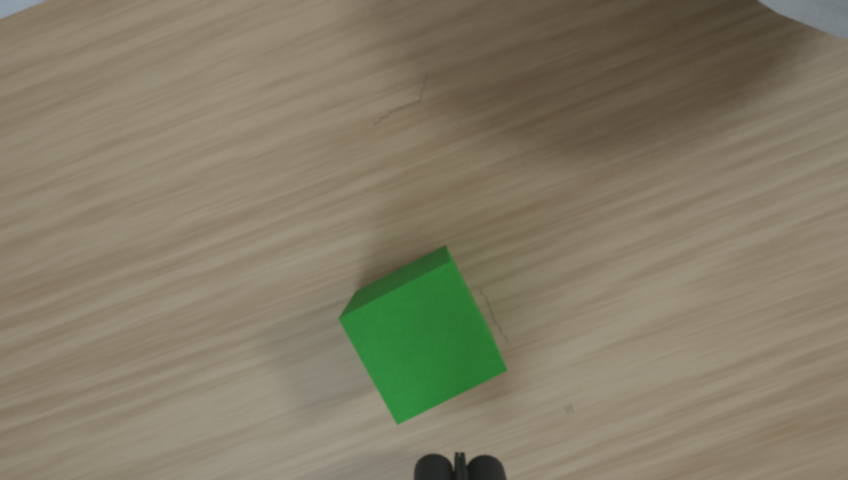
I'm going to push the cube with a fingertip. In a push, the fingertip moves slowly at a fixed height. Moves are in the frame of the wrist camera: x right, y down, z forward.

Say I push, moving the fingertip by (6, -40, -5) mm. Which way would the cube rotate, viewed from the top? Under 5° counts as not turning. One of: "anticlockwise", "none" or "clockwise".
anticlockwise

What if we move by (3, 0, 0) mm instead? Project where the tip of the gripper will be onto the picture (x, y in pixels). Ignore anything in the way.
(470, 471)
